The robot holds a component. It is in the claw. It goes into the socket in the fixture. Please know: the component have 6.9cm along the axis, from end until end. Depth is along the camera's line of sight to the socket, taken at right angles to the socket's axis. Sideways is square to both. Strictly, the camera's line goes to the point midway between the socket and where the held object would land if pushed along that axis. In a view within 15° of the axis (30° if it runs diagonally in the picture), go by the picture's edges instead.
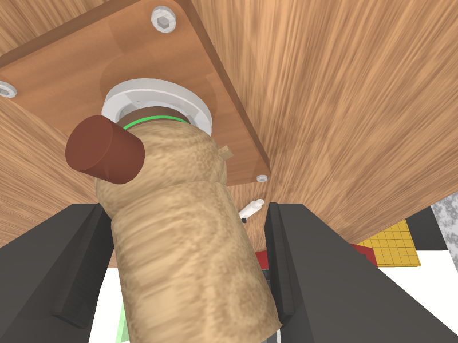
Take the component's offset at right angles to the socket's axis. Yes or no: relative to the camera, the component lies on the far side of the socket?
No
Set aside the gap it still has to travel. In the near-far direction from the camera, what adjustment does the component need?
Move it farther from the camera.
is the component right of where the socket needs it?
no
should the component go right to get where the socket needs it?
yes
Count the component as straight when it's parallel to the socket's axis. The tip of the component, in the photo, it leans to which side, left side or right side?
left
